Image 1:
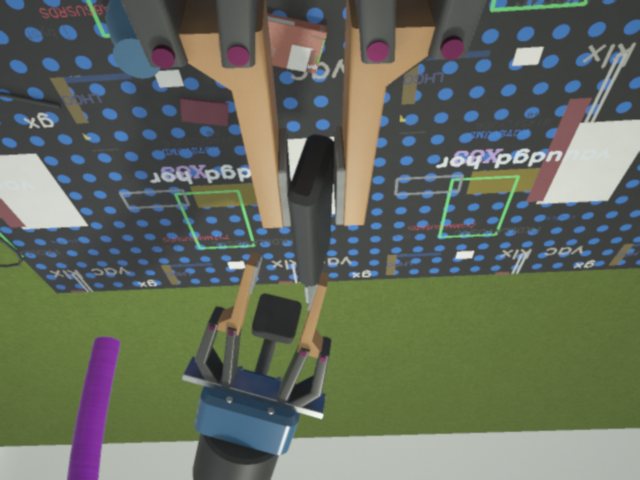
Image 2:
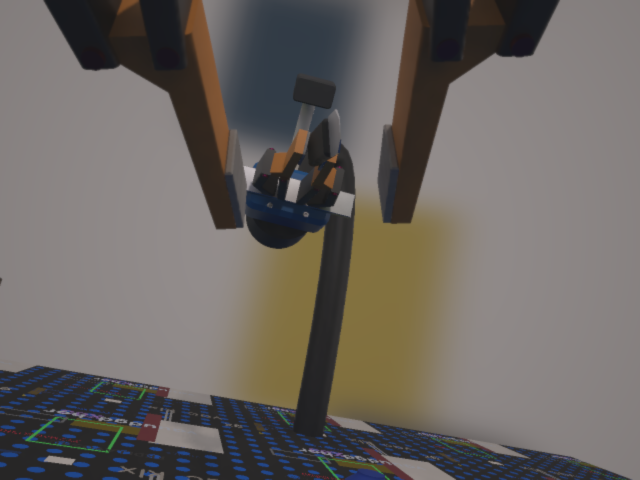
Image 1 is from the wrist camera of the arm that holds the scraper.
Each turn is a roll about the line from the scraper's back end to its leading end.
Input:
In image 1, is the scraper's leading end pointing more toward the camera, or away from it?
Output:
away
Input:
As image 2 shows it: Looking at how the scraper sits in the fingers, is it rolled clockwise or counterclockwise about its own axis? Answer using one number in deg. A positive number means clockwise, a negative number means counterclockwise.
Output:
-18
